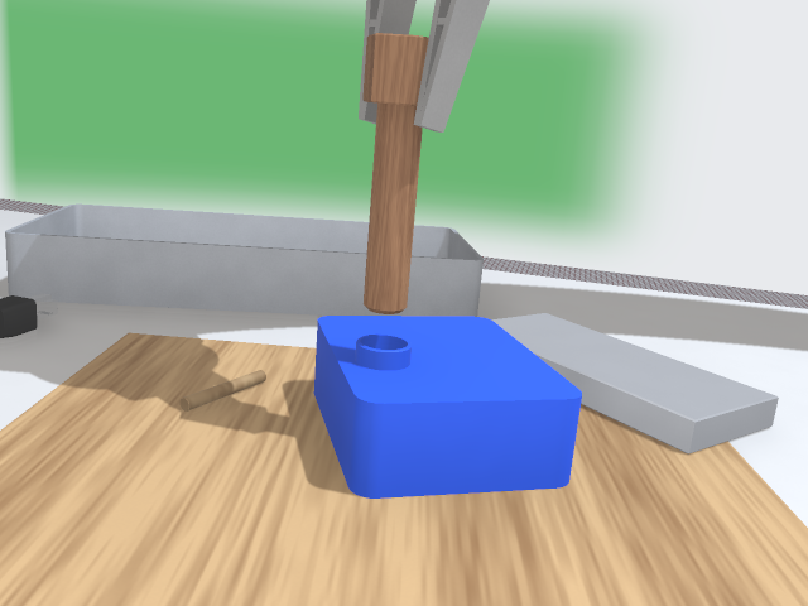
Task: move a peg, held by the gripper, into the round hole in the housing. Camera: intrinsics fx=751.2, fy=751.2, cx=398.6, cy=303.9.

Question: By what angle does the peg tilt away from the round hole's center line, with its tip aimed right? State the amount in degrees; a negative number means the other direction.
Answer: 0
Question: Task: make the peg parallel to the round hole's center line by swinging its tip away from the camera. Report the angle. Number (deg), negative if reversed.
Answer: 0
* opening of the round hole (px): (384, 342)
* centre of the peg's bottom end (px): (384, 309)
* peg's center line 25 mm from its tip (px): (390, 233)
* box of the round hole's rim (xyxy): [360, 335, 407, 349]
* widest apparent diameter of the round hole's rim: 47 px
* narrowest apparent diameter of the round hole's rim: 14 px
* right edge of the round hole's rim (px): (407, 343)
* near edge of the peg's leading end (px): (384, 314)
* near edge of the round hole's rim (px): (383, 349)
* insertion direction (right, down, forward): [-0.08, 0.96, 0.25]
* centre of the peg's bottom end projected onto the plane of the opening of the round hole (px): (382, 342)
